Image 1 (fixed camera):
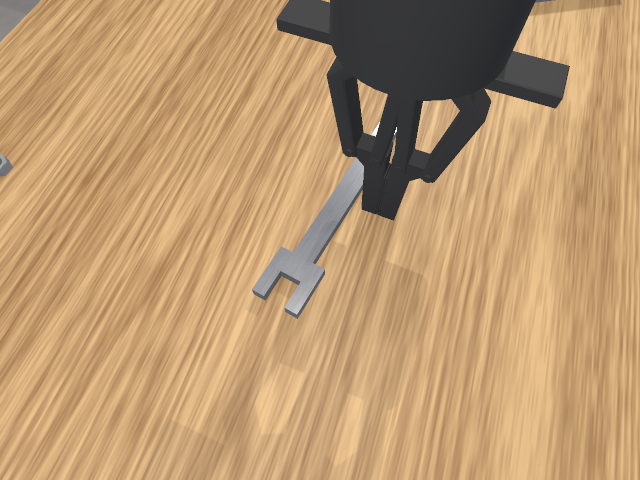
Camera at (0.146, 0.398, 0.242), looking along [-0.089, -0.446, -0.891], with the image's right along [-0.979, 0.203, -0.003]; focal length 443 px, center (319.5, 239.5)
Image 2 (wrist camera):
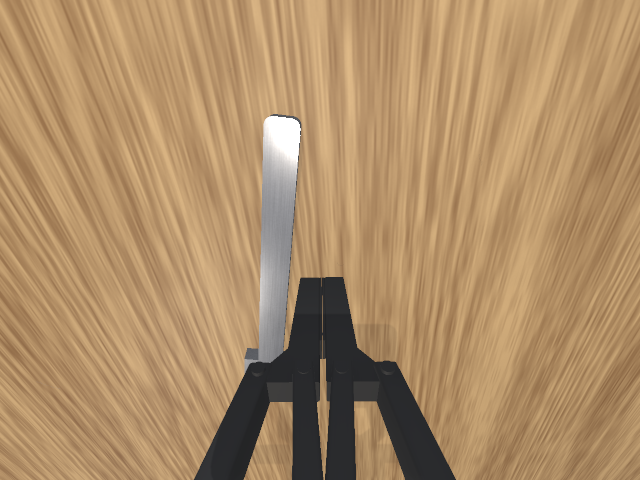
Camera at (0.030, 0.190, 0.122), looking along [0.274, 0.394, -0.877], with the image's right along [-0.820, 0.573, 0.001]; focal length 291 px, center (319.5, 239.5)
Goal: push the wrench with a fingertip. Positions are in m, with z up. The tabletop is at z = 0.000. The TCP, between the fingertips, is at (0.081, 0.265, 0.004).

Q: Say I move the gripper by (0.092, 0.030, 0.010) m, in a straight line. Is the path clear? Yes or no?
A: No

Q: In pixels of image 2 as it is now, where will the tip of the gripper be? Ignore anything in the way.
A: (224, 398)
